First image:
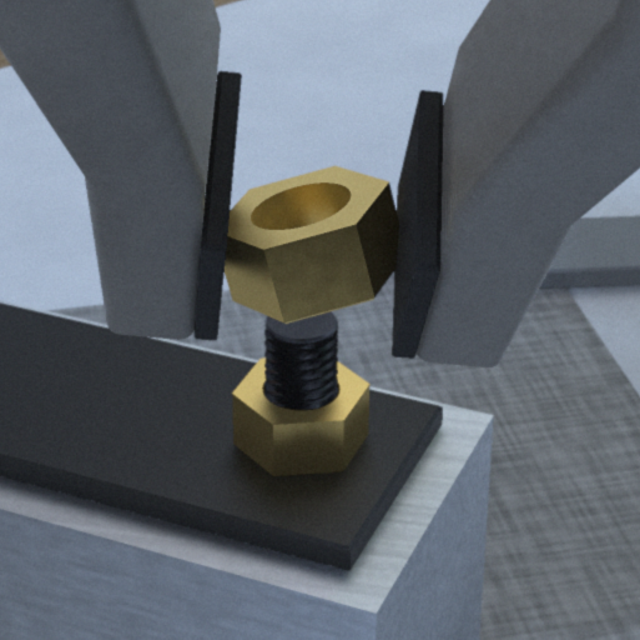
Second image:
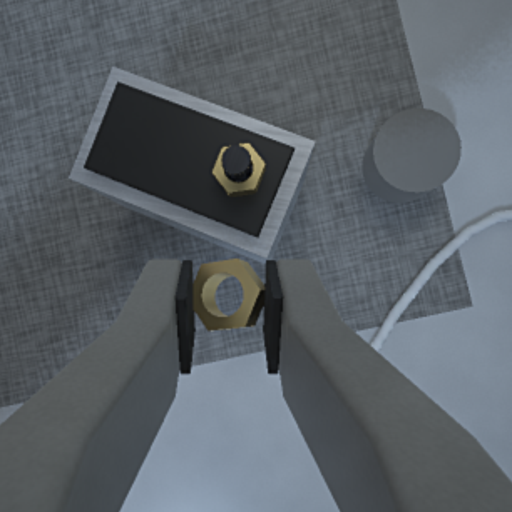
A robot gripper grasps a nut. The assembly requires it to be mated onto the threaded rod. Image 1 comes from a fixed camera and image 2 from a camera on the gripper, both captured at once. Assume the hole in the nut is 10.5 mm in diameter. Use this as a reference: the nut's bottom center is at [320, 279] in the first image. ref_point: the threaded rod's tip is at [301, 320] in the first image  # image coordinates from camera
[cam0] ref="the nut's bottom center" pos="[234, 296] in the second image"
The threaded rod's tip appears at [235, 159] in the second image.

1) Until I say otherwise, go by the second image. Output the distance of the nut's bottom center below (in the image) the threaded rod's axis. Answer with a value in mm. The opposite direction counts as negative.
43.4
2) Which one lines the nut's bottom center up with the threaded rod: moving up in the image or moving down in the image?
up
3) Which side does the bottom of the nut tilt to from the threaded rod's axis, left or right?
right
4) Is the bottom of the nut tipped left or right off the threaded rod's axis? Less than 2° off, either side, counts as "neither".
right
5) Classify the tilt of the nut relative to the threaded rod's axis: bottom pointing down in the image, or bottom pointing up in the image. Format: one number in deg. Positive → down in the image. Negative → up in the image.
4
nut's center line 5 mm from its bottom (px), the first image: [308, 236]
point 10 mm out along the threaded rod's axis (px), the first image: [301, 253]
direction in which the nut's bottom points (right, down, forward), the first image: [0.24, 0.88, 0.41]
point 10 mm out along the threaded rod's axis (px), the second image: [233, 150]
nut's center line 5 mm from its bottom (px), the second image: [227, 295]
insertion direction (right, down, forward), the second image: [0.11, 0.01, 0.99]
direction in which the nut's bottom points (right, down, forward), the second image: [0.35, 0.08, 0.93]
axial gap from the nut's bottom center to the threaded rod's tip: 31.5 mm
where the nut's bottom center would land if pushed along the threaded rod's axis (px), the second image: [243, 293]
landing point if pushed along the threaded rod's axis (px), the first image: [318, 525]
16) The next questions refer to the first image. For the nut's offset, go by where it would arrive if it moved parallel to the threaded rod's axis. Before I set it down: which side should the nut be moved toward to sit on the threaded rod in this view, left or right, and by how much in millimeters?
Left, 2.2 millimeters
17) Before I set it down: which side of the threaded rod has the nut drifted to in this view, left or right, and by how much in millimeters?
Right, 2.2 millimeters
